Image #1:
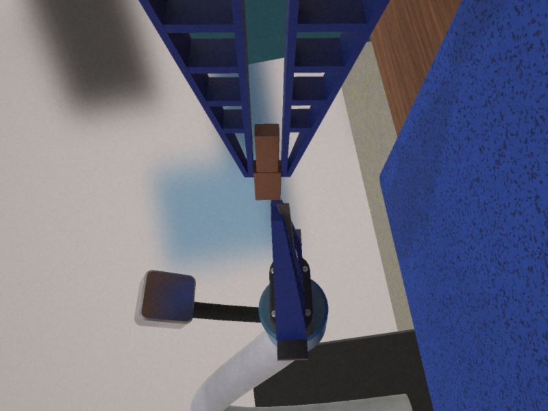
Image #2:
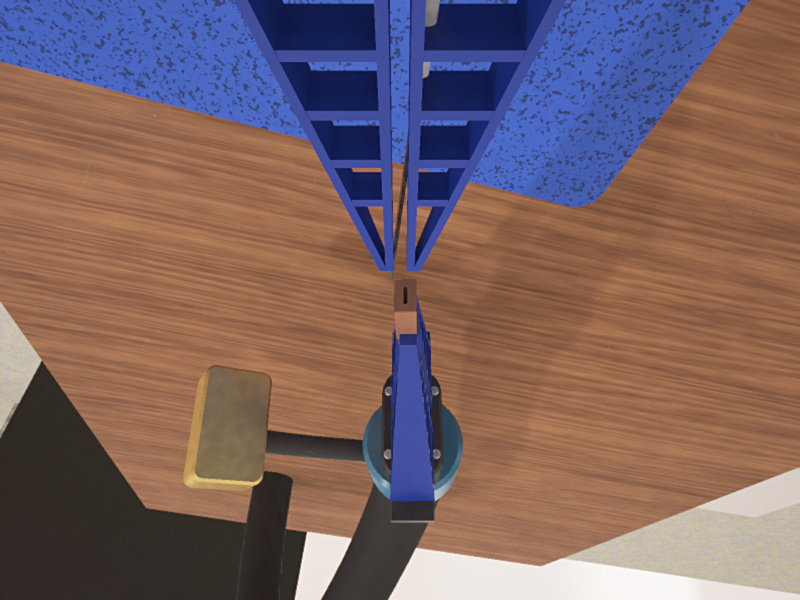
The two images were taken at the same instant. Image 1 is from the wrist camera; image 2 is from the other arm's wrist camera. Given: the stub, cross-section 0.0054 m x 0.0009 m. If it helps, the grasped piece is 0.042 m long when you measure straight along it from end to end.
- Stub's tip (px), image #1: [283, 203]
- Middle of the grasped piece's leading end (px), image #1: [267, 194]
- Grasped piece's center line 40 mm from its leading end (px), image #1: [267, 133]
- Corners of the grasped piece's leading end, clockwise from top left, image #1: [255, 188], [280, 187], [280, 200], [255, 200]
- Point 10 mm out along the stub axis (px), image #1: [281, 194]
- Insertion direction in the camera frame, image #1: [0.09, 0.41, 0.91]
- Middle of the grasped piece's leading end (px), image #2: [405, 295]
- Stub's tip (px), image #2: [391, 272]
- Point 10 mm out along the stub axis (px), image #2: [388, 291]
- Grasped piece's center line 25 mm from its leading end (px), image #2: [406, 329]
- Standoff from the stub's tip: 2 mm
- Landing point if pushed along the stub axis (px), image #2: [406, 292]
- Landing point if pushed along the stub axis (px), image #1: [268, 195]
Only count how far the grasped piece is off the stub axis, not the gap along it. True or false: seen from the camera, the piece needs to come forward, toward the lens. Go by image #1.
True
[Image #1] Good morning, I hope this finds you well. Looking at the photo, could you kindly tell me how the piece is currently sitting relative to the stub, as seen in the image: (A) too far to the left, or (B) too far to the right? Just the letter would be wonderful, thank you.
A
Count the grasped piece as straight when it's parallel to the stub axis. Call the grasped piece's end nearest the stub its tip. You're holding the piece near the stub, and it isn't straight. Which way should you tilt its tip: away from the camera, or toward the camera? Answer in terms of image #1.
away
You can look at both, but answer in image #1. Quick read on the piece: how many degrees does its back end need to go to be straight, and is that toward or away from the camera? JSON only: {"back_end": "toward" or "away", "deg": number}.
{"back_end": "toward", "deg": 6}
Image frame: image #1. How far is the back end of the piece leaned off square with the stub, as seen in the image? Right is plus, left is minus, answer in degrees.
6°
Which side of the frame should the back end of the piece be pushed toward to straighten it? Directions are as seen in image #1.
Left
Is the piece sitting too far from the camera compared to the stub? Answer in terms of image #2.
No
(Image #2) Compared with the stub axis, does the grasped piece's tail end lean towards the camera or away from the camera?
Away
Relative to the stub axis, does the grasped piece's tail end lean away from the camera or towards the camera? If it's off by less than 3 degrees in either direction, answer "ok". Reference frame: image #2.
Away
